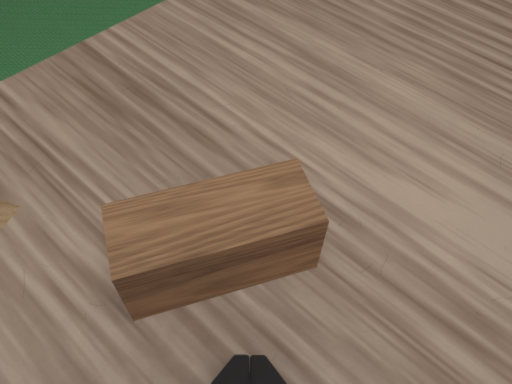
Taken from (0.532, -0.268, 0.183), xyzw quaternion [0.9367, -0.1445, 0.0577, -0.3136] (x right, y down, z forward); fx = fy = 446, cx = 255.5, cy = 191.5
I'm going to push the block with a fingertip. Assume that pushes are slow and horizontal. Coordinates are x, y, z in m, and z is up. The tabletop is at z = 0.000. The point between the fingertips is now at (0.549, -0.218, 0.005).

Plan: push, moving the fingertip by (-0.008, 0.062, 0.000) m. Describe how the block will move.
It slides, and turns clockwise by about 35° (seen from above).
